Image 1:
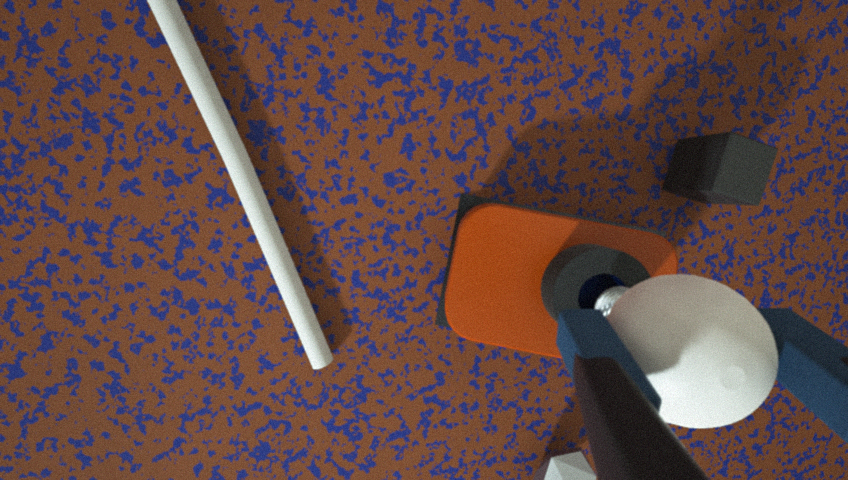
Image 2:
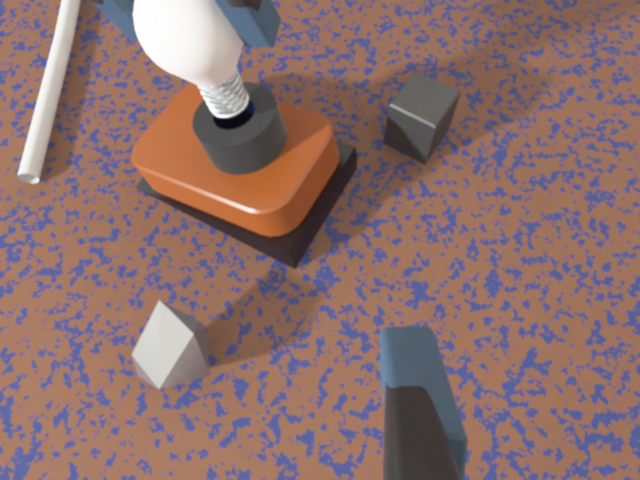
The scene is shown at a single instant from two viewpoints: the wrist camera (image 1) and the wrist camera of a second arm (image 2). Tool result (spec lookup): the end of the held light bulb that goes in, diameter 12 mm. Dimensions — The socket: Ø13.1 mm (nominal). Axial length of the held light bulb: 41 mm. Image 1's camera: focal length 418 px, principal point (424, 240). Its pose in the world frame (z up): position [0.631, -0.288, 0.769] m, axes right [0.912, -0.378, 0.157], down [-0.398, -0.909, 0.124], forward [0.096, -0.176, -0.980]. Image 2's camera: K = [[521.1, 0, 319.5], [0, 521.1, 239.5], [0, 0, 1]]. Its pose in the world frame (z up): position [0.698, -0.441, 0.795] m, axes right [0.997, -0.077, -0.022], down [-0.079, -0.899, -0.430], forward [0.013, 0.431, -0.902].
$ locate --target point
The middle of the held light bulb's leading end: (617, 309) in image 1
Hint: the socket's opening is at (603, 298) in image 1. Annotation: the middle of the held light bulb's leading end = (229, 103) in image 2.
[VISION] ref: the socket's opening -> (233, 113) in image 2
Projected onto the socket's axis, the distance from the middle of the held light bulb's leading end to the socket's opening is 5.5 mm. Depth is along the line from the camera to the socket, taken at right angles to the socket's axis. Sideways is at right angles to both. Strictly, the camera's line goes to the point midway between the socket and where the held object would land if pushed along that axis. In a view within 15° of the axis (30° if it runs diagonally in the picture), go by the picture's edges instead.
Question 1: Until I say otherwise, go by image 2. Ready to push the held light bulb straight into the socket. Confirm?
No. Move the held light bulb 2.0 mm away from the camera. Then push it straight in.
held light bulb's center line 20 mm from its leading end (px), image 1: (660, 334)
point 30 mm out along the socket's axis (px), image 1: (665, 334)
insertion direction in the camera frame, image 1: [0.04, -0.09, 1.00]
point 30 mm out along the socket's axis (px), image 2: (193, 27)
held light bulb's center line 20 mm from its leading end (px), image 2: (203, 46)
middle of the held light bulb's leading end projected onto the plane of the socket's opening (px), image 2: (236, 117)
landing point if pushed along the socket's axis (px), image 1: (609, 303)
